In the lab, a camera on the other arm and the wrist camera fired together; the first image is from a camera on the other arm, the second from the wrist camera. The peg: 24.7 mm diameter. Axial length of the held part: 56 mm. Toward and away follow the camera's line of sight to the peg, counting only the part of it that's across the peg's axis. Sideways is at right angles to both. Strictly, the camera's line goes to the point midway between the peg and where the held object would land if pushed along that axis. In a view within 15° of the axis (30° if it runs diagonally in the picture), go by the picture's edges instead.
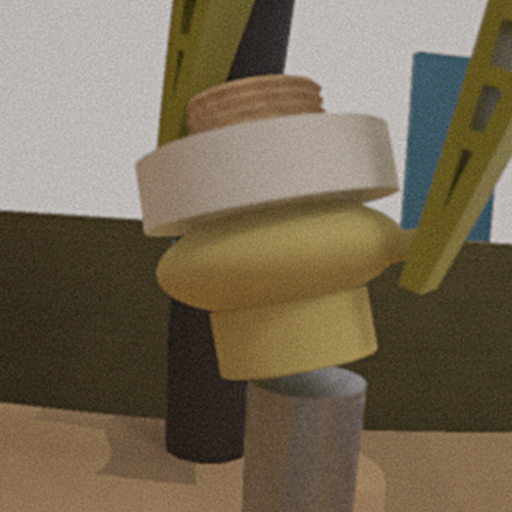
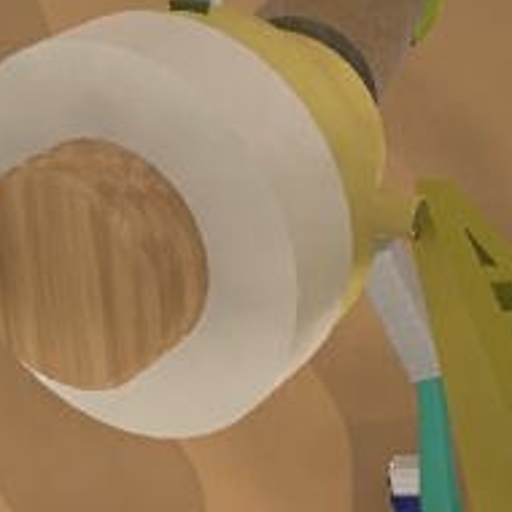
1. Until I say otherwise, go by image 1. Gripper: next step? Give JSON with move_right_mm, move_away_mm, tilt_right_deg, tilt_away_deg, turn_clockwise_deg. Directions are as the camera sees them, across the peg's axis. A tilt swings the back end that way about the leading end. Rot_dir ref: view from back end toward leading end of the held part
{"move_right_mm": 1.9, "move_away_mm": 3.9, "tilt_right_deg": 14, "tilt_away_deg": -9, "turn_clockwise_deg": 0}
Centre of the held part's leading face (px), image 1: [299, 362]
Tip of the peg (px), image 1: [307, 379]
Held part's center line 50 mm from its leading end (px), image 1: [257, 120]
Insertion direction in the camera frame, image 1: [-0.07, 0.99, 0.10]
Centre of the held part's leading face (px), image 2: [286, 136]
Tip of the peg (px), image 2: [293, 97]
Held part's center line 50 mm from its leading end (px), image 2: [81, 267]
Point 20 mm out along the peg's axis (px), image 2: [261, 149]
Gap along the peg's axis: 4.6 mm
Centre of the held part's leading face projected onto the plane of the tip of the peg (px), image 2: [293, 125]
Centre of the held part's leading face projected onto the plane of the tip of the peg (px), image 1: [297, 384]
